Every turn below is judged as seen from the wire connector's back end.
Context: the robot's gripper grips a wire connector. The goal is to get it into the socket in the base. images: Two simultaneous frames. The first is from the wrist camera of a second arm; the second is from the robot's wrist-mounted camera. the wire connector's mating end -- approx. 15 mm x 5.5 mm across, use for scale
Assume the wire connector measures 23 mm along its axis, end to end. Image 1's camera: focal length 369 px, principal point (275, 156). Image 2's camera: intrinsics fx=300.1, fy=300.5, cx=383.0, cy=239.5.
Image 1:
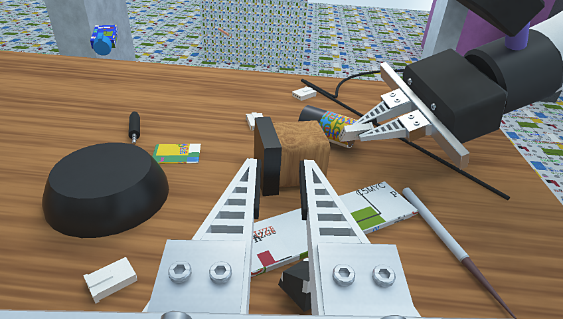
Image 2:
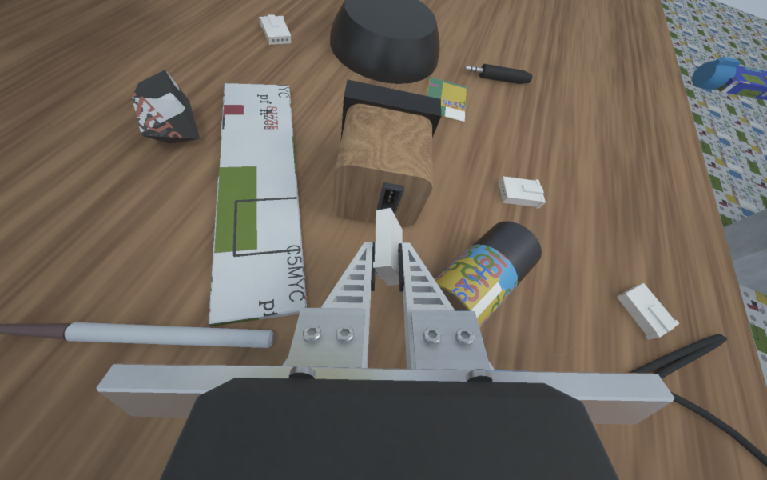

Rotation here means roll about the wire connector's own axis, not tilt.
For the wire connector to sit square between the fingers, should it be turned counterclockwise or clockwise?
Clockwise
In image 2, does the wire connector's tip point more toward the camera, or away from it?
Away
